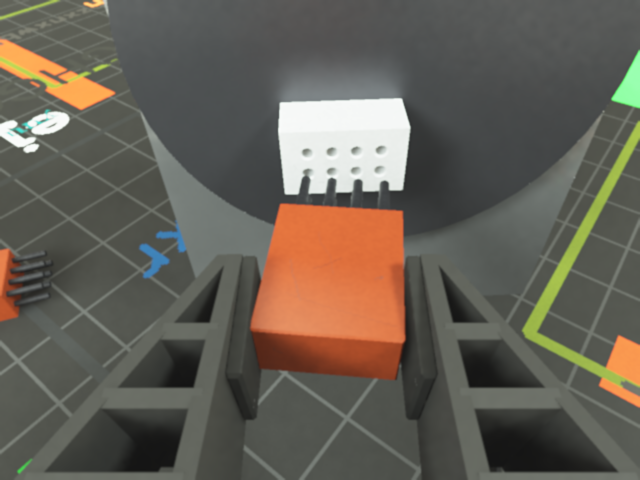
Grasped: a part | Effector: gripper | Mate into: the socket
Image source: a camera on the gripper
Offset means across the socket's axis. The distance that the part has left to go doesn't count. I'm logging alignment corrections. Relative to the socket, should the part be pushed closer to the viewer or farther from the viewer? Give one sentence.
It should be pushed closer to the viewer.
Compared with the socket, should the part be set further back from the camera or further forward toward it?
Further forward
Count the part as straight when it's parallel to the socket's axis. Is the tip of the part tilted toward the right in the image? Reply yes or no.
yes
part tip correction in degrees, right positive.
-8
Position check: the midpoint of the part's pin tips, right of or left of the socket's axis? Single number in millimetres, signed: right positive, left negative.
-0.5
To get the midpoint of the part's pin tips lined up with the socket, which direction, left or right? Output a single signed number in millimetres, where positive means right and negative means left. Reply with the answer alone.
0.5
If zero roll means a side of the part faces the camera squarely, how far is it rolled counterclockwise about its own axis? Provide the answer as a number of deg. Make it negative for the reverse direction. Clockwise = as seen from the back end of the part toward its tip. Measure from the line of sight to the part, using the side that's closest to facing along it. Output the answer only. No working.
4
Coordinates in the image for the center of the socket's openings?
[344, 162]
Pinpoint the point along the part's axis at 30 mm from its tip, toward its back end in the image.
[330, 317]
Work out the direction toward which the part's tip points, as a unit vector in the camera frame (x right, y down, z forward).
[0.09, -0.72, 0.69]
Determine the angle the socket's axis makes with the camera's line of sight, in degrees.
37 degrees
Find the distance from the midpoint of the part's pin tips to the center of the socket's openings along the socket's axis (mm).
8.5 mm
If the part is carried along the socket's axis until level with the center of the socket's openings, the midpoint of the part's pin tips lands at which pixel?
[342, 165]
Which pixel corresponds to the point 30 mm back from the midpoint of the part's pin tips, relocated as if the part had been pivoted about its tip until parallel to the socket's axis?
[357, 316]
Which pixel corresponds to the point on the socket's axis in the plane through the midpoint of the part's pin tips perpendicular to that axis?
[347, 188]
